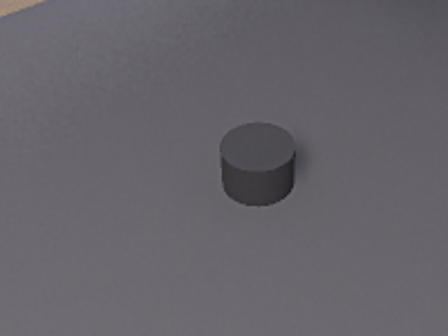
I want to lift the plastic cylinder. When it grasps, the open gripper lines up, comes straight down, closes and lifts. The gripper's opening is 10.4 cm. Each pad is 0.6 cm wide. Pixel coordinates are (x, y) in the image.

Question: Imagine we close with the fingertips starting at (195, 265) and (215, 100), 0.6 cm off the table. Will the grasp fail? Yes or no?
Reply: Yes
